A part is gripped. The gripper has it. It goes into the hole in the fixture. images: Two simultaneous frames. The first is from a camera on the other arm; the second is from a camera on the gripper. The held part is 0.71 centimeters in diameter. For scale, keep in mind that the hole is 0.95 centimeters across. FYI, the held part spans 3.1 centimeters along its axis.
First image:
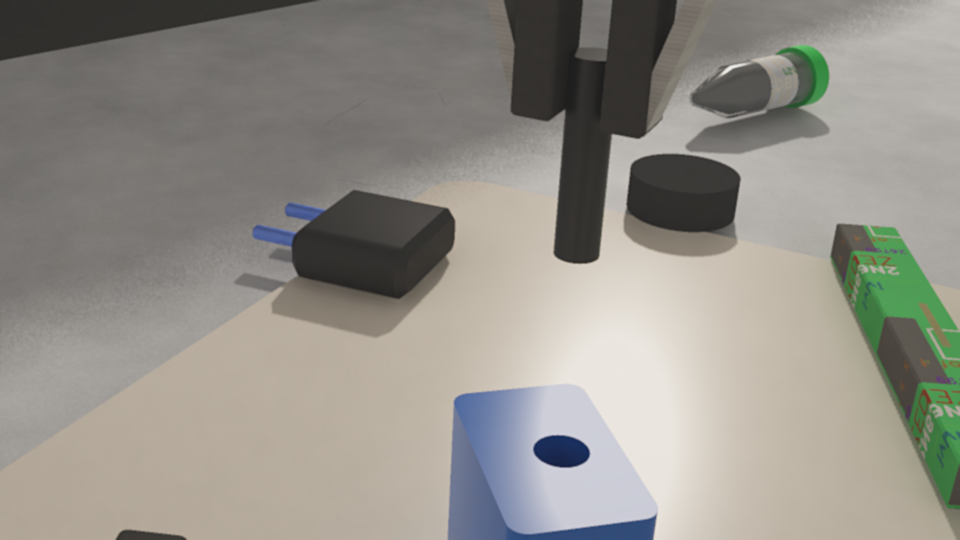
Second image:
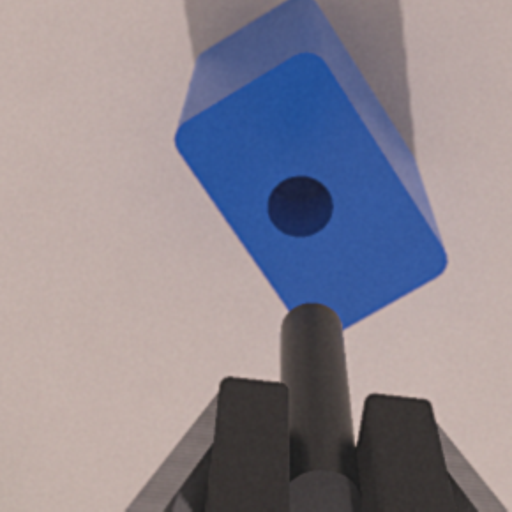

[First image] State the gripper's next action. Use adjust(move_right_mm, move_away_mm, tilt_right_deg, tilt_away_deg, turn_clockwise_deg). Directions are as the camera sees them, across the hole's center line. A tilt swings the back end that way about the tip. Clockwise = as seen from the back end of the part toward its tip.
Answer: adjust(0.6, -0.7, 0, 0, 0)
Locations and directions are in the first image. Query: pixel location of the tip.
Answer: [576, 254]
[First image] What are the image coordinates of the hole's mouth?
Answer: [561, 451]
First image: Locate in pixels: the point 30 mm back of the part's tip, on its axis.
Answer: [594, 61]
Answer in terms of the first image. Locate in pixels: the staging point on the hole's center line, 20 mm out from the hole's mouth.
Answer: [571, 345]
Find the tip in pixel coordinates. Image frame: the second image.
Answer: [311, 331]
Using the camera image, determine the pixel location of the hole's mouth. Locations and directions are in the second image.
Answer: [300, 206]
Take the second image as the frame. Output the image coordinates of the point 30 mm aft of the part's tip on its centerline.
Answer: [320, 497]
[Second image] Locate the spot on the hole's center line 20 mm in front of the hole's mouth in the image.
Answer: [302, 267]
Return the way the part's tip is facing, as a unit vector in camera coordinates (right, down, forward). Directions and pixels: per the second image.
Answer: [-0.02, -0.28, 0.96]
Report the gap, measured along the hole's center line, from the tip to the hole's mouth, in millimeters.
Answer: 36 mm
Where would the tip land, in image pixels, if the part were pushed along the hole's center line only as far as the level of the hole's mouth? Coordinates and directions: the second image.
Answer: [305, 210]
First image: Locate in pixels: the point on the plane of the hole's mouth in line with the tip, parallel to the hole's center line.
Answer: [558, 448]
